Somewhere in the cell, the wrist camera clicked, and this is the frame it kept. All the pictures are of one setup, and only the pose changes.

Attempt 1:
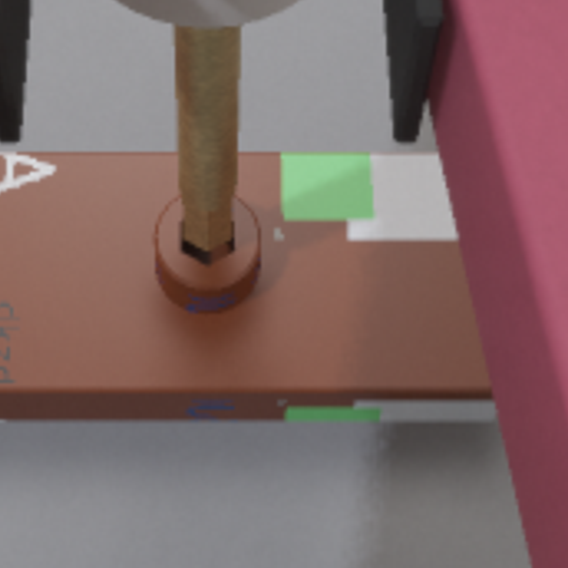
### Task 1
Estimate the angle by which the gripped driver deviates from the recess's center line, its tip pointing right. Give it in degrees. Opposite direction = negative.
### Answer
0
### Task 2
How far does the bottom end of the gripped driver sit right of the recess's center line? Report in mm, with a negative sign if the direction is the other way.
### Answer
0
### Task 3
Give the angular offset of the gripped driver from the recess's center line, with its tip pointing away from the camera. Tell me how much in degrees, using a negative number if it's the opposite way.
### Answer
0
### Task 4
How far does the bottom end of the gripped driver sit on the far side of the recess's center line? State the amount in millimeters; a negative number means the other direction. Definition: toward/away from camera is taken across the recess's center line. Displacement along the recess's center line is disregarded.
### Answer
0
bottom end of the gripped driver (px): (207, 226)

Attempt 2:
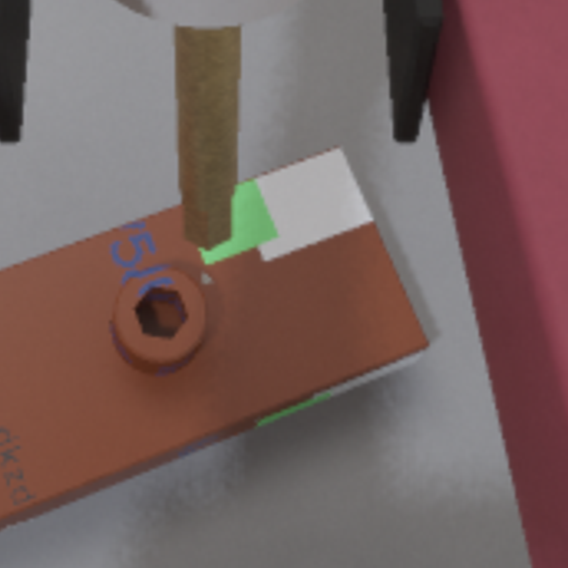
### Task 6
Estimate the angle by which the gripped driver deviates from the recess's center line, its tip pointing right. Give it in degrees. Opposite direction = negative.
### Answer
5
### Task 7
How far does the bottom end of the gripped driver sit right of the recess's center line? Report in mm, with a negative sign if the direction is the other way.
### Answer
3
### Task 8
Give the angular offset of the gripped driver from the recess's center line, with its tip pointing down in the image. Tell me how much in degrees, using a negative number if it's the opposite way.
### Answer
7
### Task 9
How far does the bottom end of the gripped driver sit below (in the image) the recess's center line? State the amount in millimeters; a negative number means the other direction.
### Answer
-2
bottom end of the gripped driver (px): (207, 226)

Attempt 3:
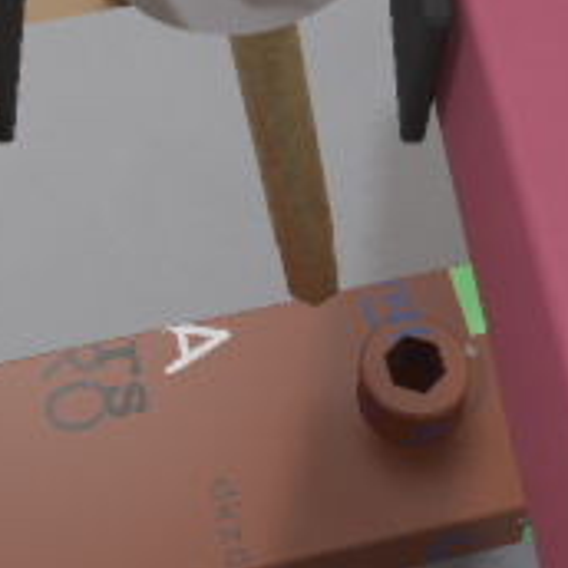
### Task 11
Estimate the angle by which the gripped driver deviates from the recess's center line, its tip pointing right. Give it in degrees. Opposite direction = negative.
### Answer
7
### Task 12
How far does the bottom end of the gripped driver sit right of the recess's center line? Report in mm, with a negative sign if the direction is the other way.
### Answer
-11
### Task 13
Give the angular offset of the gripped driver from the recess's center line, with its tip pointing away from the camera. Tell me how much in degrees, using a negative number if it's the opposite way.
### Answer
2
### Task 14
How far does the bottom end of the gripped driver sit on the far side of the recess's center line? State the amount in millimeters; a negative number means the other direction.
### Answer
3
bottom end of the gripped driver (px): (314, 282)

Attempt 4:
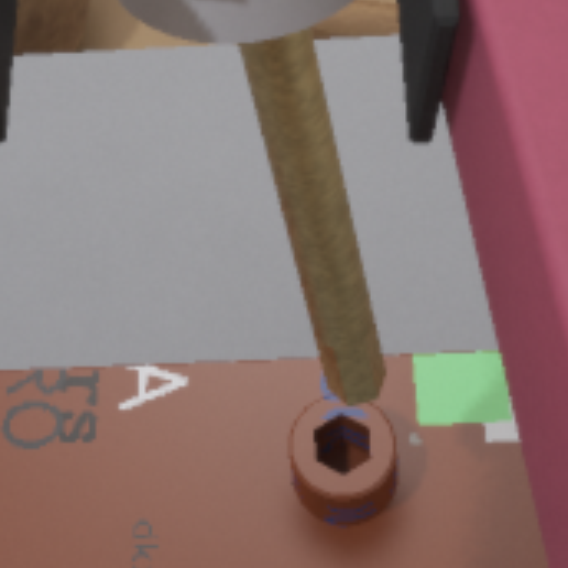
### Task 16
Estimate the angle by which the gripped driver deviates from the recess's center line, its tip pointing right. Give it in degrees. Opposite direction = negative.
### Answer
5
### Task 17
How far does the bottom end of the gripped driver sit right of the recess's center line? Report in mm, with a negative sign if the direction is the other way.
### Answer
2
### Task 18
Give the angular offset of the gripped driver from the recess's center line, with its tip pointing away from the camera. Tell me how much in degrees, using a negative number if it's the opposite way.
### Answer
-7
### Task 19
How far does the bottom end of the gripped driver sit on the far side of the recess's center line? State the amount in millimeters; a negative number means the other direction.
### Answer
-3
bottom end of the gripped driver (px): (357, 382)

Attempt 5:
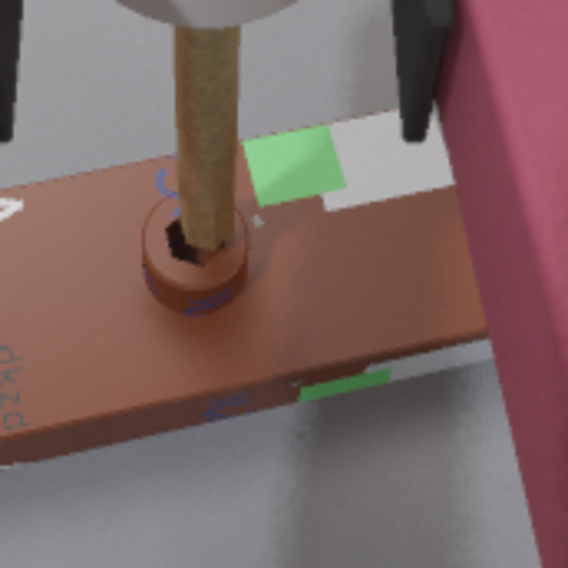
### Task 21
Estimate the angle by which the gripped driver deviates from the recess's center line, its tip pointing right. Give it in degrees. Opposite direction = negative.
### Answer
0
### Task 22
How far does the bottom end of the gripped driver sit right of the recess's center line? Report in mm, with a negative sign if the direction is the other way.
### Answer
1
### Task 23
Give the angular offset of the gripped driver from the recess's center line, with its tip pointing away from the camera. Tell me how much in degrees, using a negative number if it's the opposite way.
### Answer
0
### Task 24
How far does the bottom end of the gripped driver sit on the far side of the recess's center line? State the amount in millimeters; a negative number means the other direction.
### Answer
0
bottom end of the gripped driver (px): (206, 226)

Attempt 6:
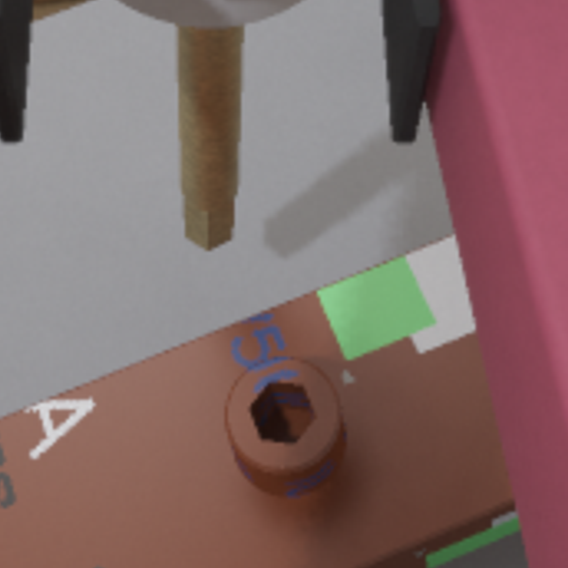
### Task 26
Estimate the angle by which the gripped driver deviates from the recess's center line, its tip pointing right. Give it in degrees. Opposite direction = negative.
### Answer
-7
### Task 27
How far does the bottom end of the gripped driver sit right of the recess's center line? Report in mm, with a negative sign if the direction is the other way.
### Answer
-2
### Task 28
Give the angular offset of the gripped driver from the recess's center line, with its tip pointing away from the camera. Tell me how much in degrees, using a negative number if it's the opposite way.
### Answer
4
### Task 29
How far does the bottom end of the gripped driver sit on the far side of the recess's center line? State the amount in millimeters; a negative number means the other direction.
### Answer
21
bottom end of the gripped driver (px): (209, 226)

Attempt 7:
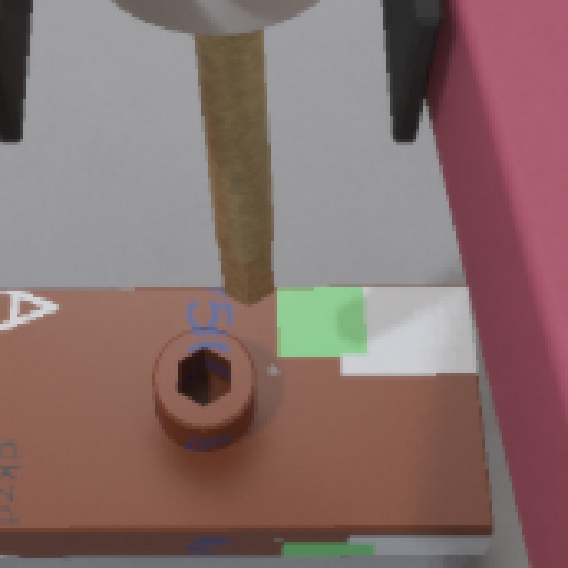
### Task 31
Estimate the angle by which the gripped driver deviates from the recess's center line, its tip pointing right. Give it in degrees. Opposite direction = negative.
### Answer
2
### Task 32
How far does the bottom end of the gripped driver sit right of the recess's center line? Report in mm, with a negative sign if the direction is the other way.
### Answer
5
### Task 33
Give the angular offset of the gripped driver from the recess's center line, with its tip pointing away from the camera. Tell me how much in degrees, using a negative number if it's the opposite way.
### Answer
-3
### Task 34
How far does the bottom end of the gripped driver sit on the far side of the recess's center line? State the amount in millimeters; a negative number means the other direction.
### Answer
3
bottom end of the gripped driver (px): (248, 281)

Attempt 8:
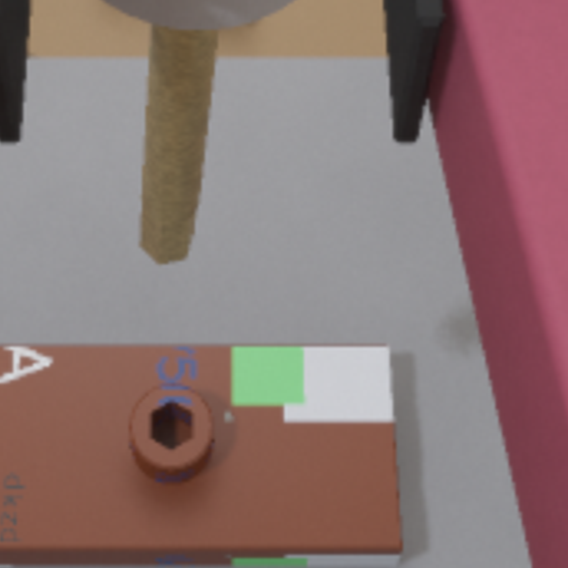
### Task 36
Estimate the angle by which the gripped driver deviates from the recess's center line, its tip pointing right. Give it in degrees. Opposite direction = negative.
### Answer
-3
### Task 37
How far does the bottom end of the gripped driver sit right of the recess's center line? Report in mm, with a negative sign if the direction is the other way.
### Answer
1
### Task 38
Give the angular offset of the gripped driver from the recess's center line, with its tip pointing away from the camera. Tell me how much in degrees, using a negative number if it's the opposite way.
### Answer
-2
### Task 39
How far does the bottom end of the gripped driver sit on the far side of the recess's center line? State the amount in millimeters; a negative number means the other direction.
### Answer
-1
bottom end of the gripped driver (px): (166, 241)
